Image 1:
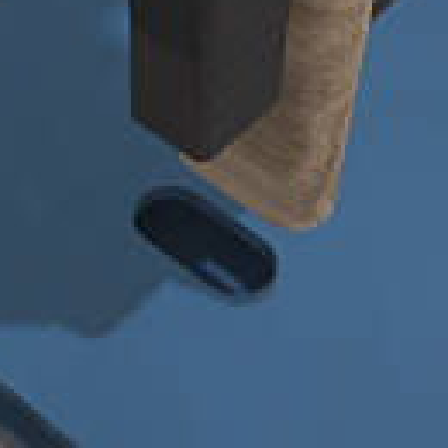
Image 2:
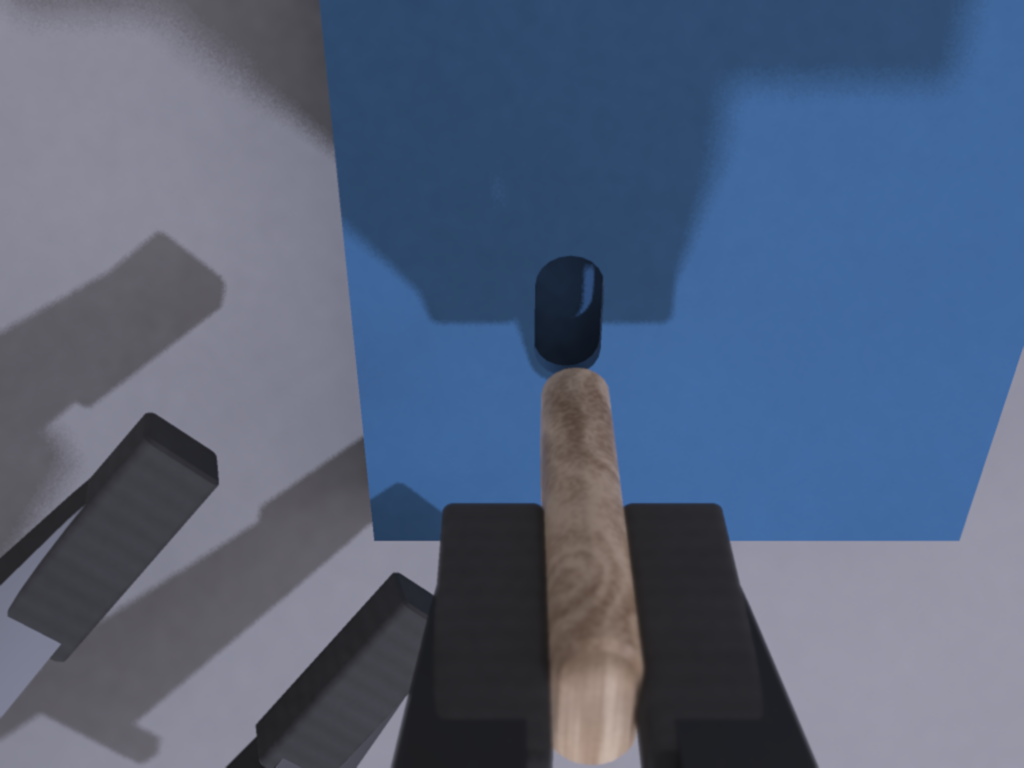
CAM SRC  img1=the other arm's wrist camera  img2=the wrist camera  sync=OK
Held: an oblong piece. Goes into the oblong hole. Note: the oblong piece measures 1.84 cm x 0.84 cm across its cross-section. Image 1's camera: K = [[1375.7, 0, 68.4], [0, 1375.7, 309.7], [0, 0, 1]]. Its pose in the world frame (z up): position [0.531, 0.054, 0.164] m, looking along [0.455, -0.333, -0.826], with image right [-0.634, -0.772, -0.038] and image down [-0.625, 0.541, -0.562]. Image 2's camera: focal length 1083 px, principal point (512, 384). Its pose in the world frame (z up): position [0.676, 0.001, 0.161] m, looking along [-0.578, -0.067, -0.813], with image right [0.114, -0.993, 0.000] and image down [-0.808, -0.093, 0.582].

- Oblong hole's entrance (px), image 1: (203, 238)
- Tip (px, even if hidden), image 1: (254, 177)
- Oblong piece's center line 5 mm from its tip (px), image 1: (258, 146)
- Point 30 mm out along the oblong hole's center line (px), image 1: (216, 52)
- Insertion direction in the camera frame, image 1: [0.04, 0.56, 0.83]
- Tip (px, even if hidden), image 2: (573, 423)
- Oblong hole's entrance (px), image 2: (568, 317)
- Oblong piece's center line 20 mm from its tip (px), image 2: (581, 533)
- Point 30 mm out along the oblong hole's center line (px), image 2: (579, 459)
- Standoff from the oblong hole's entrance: 15.7 mm
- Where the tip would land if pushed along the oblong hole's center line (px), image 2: (568, 354)
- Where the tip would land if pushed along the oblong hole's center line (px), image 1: (244, 266)
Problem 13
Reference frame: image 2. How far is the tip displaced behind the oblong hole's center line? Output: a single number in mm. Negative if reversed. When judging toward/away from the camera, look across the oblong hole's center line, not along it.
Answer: +5.9
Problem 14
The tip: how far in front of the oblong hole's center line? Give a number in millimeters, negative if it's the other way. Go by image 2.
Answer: -5.9
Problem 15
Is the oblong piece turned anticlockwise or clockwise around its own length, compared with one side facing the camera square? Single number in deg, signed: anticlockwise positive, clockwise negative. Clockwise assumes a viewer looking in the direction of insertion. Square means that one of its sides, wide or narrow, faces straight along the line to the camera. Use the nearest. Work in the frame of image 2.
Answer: -5
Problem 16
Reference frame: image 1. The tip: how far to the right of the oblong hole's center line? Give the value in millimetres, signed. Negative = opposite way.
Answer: +4.9
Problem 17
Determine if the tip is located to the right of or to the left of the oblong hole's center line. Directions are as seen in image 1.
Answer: Right
